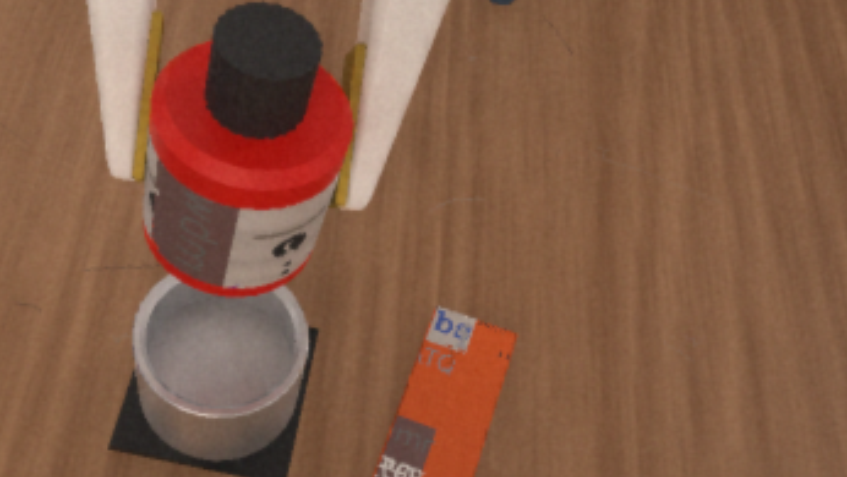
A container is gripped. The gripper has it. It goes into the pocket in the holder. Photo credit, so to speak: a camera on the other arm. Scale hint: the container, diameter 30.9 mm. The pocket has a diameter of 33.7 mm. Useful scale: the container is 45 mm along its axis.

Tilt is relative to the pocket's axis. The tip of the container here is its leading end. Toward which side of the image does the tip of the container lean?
Left
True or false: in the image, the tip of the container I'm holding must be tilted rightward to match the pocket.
True
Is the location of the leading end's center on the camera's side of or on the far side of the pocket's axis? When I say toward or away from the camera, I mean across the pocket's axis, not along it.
camera's side
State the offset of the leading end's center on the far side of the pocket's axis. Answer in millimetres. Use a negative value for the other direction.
-2.1
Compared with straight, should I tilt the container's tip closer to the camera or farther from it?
Farther from the camera.
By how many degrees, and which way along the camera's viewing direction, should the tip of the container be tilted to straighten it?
2° away from the camera
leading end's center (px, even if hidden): (228, 229)
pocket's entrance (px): (221, 334)
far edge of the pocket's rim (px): (224, 269)
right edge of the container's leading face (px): (302, 237)
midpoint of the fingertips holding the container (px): (238, 193)
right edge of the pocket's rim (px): (295, 337)
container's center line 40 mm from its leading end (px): (262, 67)
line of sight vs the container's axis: 36°
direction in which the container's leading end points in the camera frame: [-0.17, 0.54, 0.83]
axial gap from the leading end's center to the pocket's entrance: 45.0 mm
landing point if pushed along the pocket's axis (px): (223, 342)
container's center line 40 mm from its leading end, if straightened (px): (236, 72)
